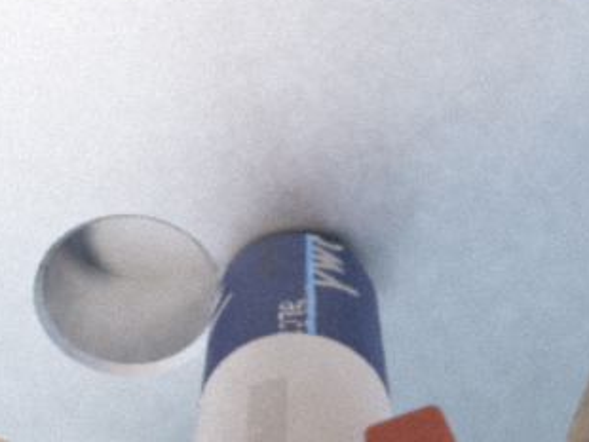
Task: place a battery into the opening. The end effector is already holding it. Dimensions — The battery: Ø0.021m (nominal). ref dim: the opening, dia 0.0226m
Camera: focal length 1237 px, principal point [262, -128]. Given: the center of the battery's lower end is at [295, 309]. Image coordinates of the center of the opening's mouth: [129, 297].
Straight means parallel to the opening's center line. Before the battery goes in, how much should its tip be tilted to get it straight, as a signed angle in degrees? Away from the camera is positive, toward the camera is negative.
-8°

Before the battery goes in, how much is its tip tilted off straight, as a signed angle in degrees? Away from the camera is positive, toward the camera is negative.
+8°

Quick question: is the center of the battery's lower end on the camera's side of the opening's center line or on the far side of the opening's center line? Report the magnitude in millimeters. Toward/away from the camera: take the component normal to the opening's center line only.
camera's side, 1.5 mm

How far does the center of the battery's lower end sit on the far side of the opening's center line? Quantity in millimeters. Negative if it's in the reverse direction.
-1.5

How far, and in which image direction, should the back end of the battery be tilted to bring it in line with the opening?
2° to the right

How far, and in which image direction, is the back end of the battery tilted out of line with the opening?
2° to the left
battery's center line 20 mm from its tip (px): [295, 403]
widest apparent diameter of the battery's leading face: 166 px
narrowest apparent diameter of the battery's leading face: 152 px
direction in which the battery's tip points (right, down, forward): [0.03, -0.17, 0.98]
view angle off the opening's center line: 37°
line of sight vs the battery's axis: 29°
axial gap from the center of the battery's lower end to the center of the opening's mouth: 2.4 mm
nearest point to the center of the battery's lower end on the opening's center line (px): [127, 309]
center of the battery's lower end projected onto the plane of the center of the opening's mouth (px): [294, 297]
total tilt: 8°
